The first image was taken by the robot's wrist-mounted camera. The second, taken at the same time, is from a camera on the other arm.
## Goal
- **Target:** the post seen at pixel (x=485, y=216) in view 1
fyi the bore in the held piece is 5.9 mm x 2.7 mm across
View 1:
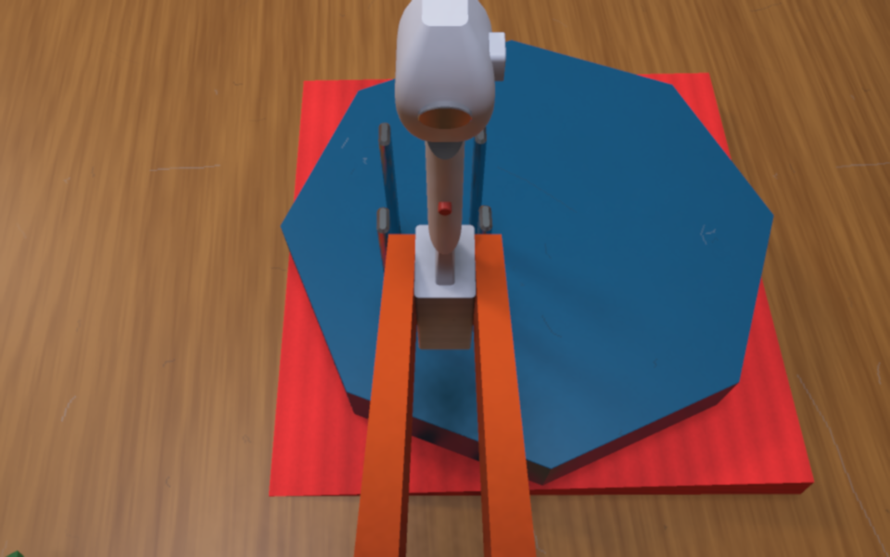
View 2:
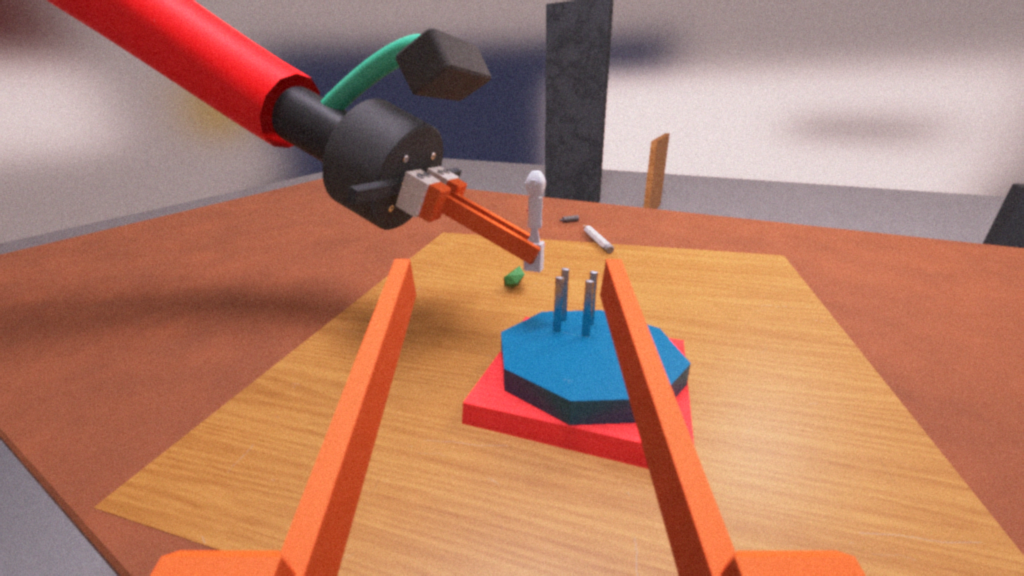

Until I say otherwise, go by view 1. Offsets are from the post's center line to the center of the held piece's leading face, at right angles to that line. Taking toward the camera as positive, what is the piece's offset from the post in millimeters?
20.0 mm

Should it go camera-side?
No.

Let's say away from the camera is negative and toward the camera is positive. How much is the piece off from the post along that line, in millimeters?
+20.0 mm

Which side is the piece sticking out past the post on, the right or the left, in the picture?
left

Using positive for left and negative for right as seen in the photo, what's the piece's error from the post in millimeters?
+6.0 mm
